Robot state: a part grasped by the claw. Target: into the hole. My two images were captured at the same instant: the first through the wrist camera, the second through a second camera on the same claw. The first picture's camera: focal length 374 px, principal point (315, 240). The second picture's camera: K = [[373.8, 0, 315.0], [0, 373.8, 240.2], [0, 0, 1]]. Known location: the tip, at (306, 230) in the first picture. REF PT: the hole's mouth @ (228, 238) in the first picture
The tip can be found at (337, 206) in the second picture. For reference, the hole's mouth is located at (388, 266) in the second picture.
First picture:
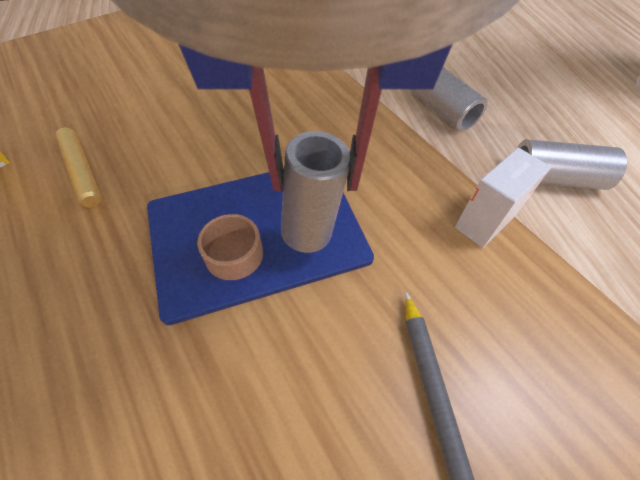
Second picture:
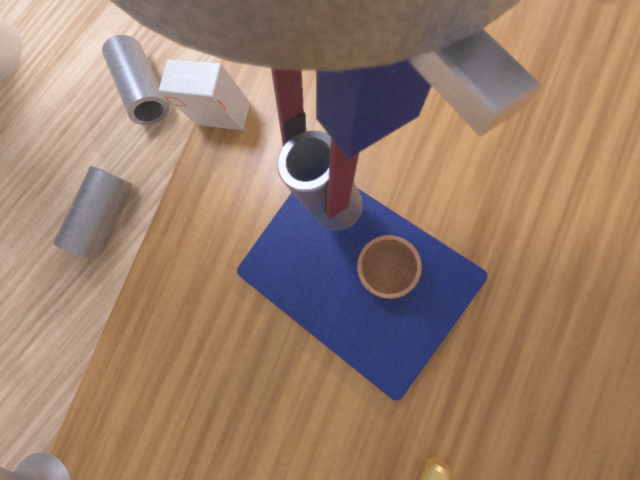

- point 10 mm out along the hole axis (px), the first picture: (224, 226)
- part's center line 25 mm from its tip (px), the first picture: (311, 199)
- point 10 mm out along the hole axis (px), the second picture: (388, 264)
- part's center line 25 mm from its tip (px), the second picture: (326, 188)
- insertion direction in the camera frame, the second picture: [0.22, 0.16, 0.96]
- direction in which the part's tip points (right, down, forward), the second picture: [0.27, 0.25, 0.93]
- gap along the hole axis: 3.1 mm
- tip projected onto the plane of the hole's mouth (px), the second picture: (338, 208)
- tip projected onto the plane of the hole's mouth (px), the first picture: (306, 234)

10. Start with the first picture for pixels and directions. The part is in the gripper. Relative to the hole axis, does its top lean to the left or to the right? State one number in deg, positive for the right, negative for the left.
6

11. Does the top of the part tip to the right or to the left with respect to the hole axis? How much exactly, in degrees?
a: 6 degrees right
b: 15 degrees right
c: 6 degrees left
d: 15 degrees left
a

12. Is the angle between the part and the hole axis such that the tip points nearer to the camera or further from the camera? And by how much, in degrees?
further, 2 degrees

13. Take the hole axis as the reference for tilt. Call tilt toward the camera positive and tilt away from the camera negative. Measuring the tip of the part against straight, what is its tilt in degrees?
-2°

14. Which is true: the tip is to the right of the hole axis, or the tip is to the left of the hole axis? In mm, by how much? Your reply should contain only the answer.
right, 39.1 mm

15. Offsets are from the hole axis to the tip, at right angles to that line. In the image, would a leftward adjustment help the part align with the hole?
Yes

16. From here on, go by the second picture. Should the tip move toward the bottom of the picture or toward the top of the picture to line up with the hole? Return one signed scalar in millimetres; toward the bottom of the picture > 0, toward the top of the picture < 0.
30.9

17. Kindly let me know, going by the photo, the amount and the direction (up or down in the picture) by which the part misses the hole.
Up, 30.9 mm

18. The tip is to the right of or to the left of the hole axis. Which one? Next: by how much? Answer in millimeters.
left, 24.7 mm

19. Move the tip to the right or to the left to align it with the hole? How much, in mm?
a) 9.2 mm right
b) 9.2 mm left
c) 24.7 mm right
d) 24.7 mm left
c

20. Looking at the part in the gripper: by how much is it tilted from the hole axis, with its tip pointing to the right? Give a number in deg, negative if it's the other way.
3

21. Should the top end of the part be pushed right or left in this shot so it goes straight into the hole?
Right.
